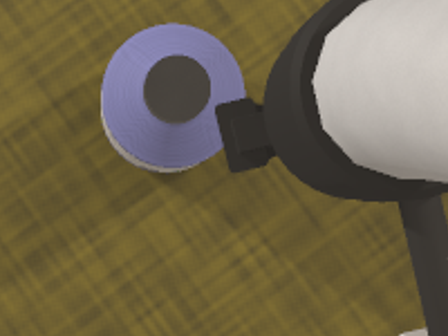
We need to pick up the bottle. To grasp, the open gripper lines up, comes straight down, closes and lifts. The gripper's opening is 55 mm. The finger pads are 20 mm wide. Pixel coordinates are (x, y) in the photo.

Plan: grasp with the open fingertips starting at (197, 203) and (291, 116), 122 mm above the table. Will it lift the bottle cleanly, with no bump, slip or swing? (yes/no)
no
